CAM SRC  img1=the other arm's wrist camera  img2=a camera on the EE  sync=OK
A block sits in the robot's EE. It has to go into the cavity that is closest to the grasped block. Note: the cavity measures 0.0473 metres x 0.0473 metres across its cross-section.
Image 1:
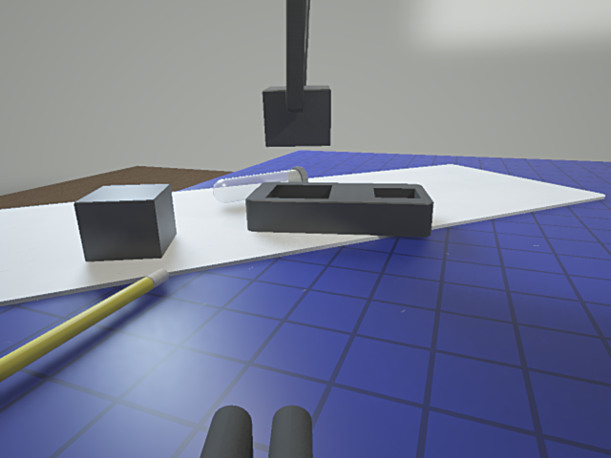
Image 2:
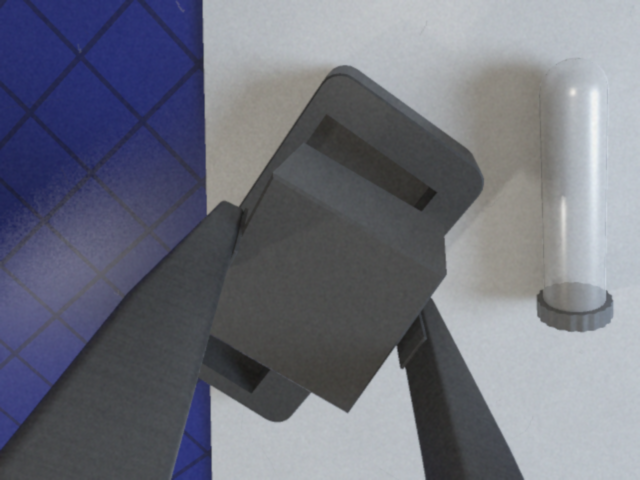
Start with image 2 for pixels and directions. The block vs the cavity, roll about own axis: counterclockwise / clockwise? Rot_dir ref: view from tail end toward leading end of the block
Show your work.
Across its leading end, its midline runs from (270,209) to (399,284)
Matched to the cavity, that would run from (274,203) to (395,290)
So it's rolled about 6° counterclockwise
So: counterclockwise
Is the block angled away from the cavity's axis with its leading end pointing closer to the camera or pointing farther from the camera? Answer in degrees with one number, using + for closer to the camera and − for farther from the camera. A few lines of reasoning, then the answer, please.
If it were straight, the block would be seen about 23° from end-on
It's seen about 22° from end-on
Its tail end leans 23 - 22 = 1° closer to the camera, so its leading end points farther from the camera
So: -1
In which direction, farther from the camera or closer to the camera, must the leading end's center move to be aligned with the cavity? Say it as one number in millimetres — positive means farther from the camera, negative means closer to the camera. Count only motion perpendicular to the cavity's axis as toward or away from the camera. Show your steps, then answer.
Image 2: leading end at (335,247), cavity at (343,206)
Image 1: leading end at (299,140), cavity at (300,191)
Let g be the gap along the axis, d the offset away from image 2's camera, and s the offset to the right in image 2
s ≈ 0.2 mm
In image 2 it looks 12.6 mm out along the axis: 0.33 g + 0.94 d = 12.6
In image 1 it looks 38.2 mm out along the axis: 0.97 g + 0.06 d + 0.22 s = 38.2
Solving: g = 39.4 mm, d = -0.4 mm
So: 0.4
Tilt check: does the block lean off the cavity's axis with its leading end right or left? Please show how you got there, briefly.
Leading end at (335,247)
30 mm back along its center line: (317,288)
If it were straight, that would be at (325,293)
The difference has a component of 8.2 px left
At about 3.93 px/mm, that's 8.2 / 3.93 = 2.1 mm
Its tail end leans asin(2.1 / 30) = 4° that way, so its leading end points right
So: right
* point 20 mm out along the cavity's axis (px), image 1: (300,166)
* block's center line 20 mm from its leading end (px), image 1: (298,113)
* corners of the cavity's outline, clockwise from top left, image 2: (326,113), (437,192), (358,288), (253,219)
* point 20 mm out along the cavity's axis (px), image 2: (339,225)
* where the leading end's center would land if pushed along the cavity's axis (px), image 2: (344,204)
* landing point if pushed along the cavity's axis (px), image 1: (300,191)
